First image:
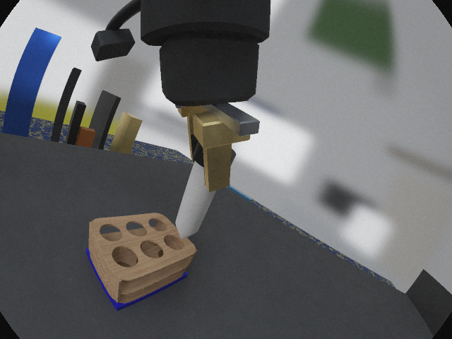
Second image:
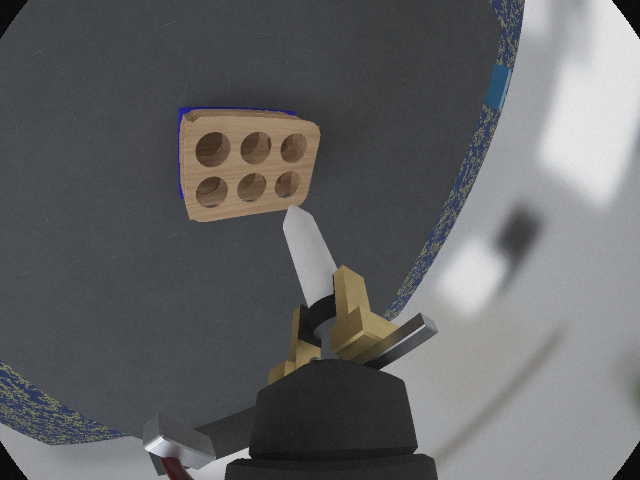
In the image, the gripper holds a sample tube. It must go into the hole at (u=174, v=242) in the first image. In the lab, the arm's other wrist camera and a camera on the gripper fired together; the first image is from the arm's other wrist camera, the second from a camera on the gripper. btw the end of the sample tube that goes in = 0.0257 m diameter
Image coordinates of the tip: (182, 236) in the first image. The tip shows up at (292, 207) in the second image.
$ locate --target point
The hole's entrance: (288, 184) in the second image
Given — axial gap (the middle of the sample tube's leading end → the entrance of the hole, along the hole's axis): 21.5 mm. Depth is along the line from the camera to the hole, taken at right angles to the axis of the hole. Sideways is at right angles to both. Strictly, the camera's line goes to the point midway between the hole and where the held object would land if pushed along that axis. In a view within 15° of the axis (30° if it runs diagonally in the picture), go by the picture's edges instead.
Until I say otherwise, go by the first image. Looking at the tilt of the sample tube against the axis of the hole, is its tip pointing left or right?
Right
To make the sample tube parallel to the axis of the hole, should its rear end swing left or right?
Right
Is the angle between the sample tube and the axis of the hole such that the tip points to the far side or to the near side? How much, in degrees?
16° to the far side
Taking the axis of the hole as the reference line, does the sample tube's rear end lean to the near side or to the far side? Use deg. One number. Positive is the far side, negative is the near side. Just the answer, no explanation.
-16
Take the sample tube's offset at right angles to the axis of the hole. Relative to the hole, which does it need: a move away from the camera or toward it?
away
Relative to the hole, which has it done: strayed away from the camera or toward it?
toward
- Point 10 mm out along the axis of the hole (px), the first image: (176, 236)
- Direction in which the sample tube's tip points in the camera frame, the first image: [-0.37, 0.83, 0.42]
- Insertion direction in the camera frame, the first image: [-0.44, 0.88, 0.15]
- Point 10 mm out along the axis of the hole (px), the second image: (293, 189)
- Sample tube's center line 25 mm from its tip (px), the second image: (299, 225)
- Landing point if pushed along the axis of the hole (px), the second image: (281, 196)
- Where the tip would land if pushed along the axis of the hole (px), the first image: (177, 249)
